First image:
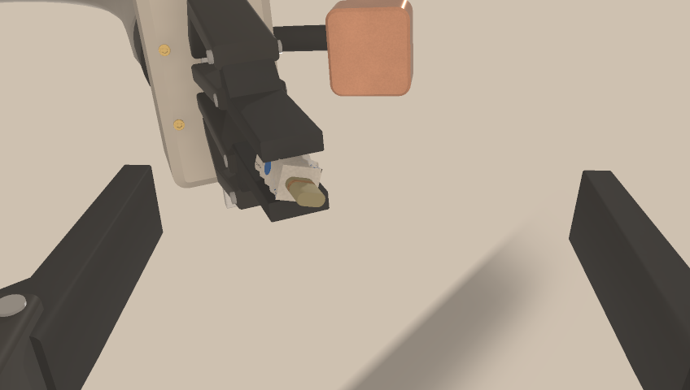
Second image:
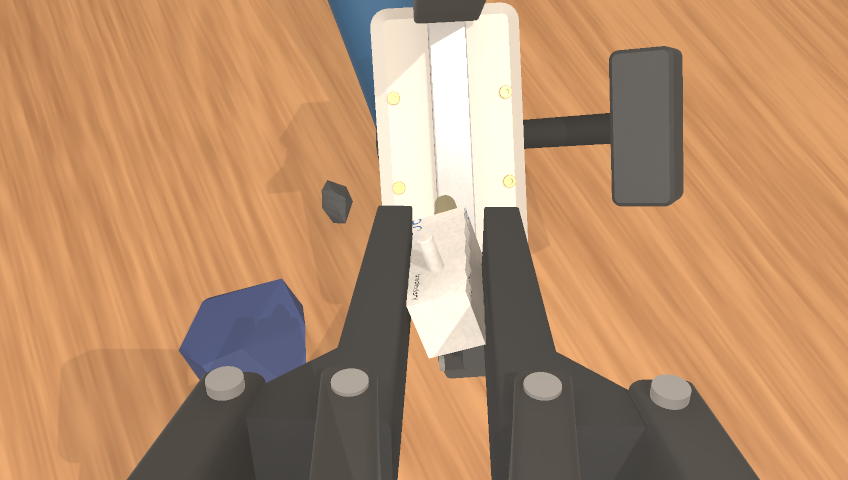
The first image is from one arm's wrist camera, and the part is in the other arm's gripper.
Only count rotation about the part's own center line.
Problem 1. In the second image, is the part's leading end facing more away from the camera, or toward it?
Away
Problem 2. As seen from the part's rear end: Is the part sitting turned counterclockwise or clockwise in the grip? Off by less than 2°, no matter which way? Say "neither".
Counterclockwise
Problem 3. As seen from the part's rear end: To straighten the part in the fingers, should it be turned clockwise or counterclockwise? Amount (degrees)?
Clockwise, 18.8°
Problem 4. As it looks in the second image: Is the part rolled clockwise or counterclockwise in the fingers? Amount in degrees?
Counterclockwise, 18.8°
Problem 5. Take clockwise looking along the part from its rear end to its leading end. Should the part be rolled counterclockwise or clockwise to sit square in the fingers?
Clockwise
